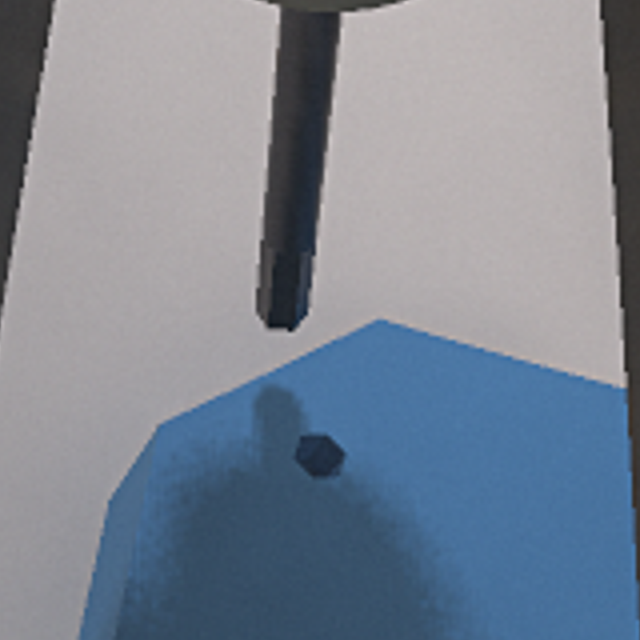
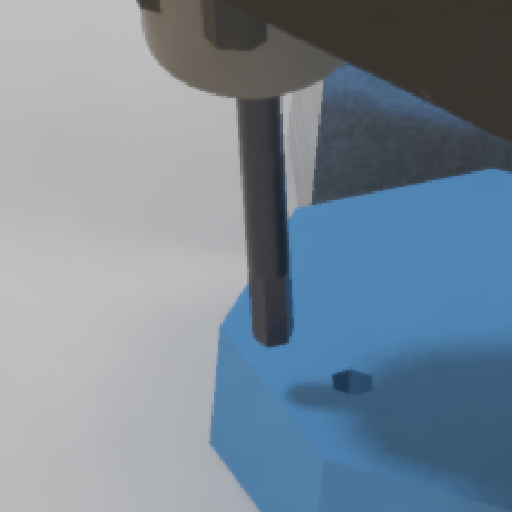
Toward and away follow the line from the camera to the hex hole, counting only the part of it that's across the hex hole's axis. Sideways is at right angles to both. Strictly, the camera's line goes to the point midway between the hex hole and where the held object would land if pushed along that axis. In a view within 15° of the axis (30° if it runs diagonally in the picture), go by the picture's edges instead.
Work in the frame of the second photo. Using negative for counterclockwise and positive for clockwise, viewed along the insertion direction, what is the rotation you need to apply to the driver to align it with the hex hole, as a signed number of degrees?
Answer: -18°
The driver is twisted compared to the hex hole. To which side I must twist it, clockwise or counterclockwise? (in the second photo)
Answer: Counterclockwise
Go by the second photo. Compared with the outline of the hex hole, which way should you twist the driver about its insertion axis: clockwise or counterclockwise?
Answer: Twist it counterclockwise.
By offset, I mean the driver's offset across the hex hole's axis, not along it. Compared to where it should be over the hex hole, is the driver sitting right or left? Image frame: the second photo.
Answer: left
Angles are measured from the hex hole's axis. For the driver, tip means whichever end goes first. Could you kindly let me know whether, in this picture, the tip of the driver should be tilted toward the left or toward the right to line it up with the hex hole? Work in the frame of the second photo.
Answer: The tip should be tilted toward the left.
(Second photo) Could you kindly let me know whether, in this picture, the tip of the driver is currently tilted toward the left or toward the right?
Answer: The tip is tilted toward the right.
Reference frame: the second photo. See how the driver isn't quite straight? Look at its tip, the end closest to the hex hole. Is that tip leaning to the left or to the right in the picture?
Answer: Right
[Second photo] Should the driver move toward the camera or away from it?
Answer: away
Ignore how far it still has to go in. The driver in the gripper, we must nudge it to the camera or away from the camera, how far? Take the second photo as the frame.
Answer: Away from the camera, 5.1 mm.
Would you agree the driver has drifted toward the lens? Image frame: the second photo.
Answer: Yes
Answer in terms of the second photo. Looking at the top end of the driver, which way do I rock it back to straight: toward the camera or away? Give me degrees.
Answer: Away from the camera, 16°
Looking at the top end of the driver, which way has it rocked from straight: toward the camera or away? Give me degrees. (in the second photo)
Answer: Toward the camera, 16°
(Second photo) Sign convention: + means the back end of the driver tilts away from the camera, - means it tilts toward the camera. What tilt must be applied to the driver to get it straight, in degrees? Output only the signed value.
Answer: +16
